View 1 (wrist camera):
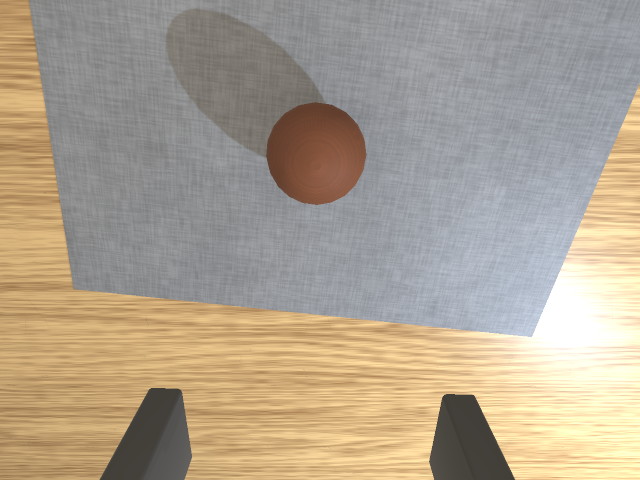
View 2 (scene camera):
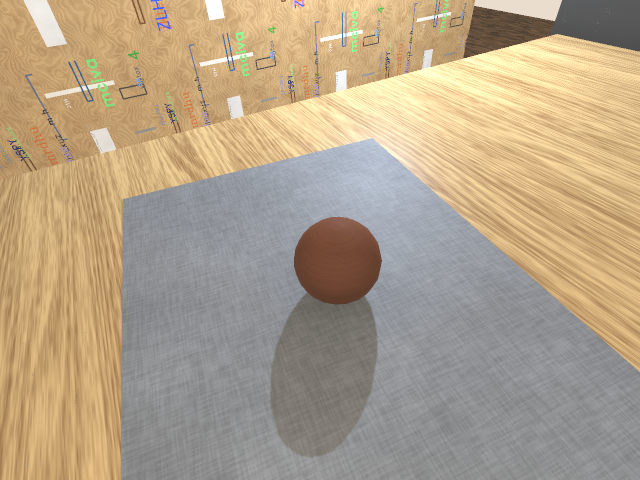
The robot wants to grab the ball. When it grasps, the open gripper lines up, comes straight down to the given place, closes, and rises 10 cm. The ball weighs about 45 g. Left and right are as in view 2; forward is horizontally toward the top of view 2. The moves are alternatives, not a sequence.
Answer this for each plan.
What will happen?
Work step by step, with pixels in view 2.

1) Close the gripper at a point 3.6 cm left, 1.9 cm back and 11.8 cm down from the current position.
Open fingertips: (312, 211) and (365, 273)
Their height above the table: 4.2 cm
Way in: clear.
The fingers overlap it by 1.0 cm from their tips.
They meet a corner or a slope.
That's too steep for friction to hold.
Answer: It slips out of the fingers as they lift.

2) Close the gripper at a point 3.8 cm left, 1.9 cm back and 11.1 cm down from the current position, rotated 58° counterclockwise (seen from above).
Open fingertips: (280, 229) and (389, 230)
Their height above the table: 4.9 cm
Way in: clear.
The fingers overlap it by 0.3 cm from their tips.
They meet a corner or a slope.
That's too steep for friction to hold.
Answer: It slips out of the fingers as they lift.

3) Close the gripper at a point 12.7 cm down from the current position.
Open fingertips: (367, 202) and (425, 257)
Their height above the table: 3.3 cm
Way in: clear.
Between the pads: nothing. They close 0.6 cm to the side of it.
Answer: The fingers miss it, and close on air.

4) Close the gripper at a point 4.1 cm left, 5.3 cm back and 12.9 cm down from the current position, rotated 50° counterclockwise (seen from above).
Open fingertips: (275, 290) and (388, 306)
Their height above the table: 3.1 cm
Way in: clear.
The fingers overlap it by 0.8 cm from their tips.
They meet a corner or a slope.
That's too steep for friction to hold.
Answer: It slips out as the fingers close.

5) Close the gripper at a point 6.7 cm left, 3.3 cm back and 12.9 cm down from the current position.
Open fingertips: (264, 241) and (307, 310)
Their height above the table: 3.1 cm
Way in: clear.
The fingers overlap it by 0.7 cm from their tips.
They only catch its edge, so the first finger pushes it aside.
Answer: A finger catches its edge, and pushes it aside.

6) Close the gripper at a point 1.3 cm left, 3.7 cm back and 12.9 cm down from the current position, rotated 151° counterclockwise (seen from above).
Open fingertips: (386, 319) and (376, 237)
Their height above the table: 3.1 cm
Way in: a finger hits the ball at (358, 222).
Answer: A finger hits the ball on the way in.
